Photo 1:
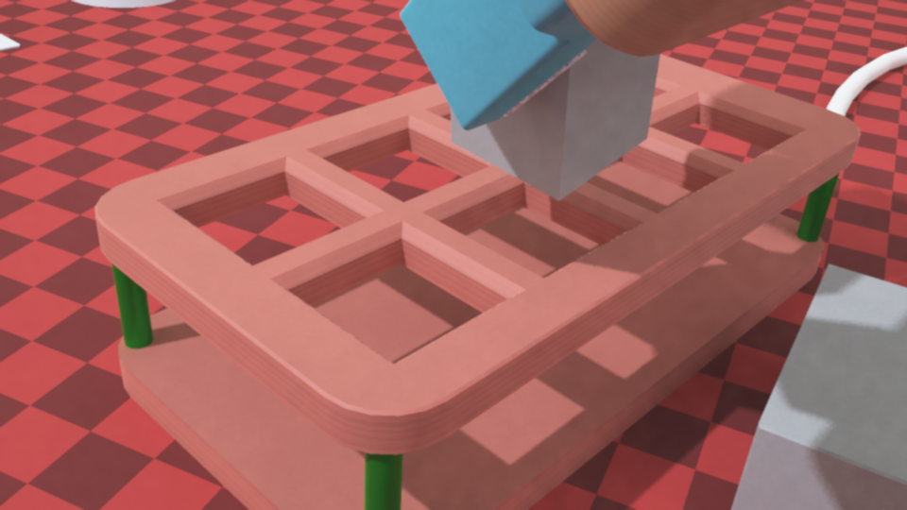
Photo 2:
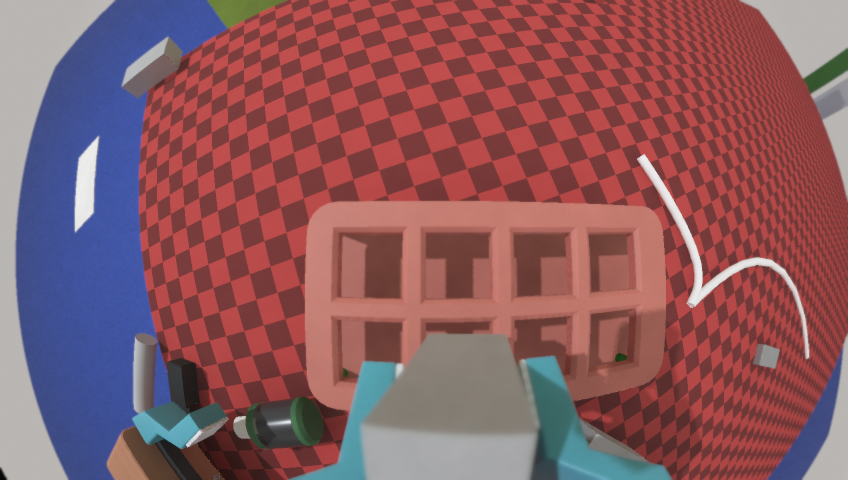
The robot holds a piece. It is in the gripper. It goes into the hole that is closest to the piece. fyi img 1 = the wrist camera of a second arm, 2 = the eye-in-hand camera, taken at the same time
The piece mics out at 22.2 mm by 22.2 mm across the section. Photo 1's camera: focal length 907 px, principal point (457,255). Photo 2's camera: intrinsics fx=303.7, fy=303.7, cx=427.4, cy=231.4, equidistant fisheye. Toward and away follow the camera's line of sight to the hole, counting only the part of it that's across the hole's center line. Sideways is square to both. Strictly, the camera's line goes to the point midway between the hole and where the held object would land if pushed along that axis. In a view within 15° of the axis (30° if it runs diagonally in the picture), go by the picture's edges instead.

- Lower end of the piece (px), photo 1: (549,142)
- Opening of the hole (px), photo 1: (533,217)
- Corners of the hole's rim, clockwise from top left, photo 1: (437,213), (525,173), (628,221), (543,269)
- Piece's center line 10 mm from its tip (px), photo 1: (552,88)
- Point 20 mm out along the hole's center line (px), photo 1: (547,106)
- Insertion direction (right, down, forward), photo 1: [-0.06, 0.85, 0.53]
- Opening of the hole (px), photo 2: (459,355)
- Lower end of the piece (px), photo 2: (467,369)
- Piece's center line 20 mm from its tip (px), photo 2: (462,397)
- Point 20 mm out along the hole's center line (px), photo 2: (467,372)
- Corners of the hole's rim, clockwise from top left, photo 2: (425,323), (493,322), (492,385), (426,387)
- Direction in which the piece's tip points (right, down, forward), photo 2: [0.17, 0.09, 0.98]
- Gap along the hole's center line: 13.9 mm
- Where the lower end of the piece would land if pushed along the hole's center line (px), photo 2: (461,357)
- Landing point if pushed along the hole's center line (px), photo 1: (539,217)
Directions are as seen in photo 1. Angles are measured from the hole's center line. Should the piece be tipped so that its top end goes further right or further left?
right
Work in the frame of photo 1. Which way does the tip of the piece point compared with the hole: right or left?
Right
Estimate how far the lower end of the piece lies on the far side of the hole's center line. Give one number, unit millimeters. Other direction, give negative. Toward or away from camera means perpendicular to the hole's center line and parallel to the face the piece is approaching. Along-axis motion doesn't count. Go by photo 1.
0.2
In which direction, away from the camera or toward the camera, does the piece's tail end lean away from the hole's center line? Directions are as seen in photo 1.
Toward
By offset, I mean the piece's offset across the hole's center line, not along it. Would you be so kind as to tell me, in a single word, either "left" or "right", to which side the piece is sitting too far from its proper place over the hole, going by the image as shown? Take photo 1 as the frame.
right
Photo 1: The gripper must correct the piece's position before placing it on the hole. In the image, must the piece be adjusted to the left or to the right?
To the left
